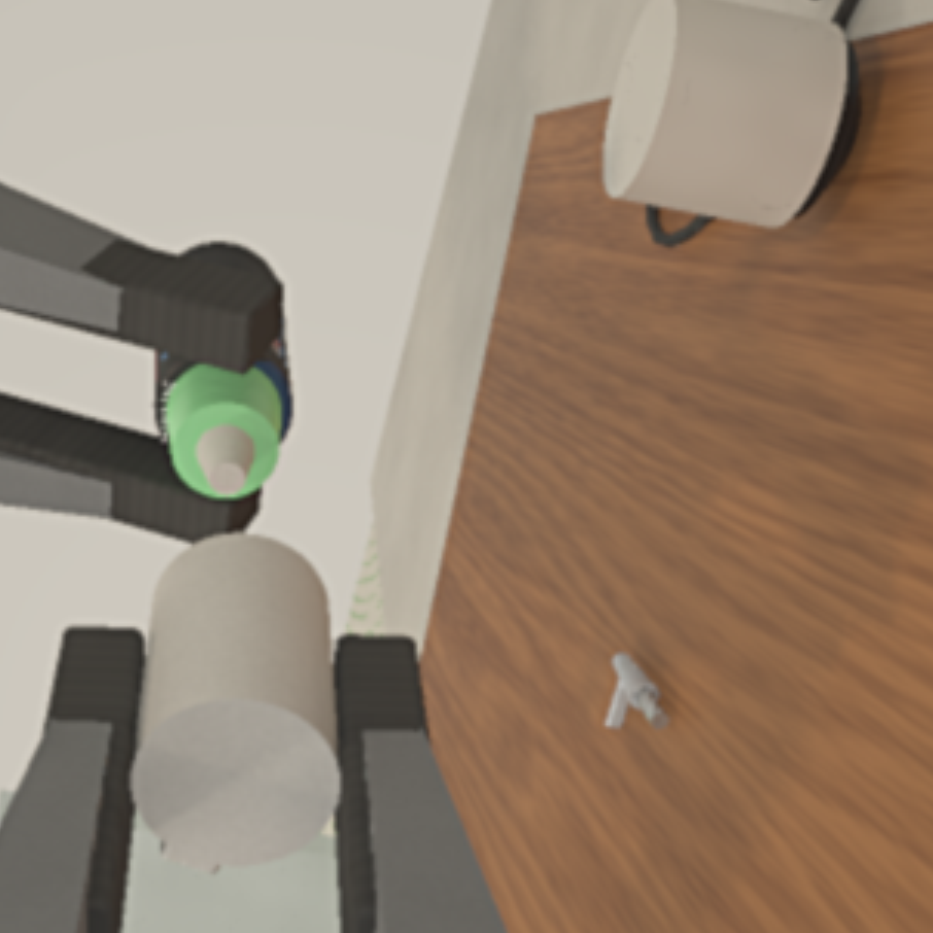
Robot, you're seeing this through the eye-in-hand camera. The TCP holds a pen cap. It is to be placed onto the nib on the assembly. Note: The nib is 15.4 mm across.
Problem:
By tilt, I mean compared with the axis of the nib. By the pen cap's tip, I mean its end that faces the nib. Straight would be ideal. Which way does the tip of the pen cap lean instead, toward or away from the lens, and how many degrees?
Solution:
Away from the lens, 5°
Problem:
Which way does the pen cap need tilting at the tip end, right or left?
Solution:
Left
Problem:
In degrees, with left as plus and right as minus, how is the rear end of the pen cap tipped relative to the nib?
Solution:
+2°
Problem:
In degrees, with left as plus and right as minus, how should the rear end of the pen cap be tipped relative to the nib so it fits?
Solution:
-2°
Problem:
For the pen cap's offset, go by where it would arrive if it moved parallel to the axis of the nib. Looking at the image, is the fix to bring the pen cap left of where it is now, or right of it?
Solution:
The fix is to bring it left.
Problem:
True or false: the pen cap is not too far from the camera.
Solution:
True
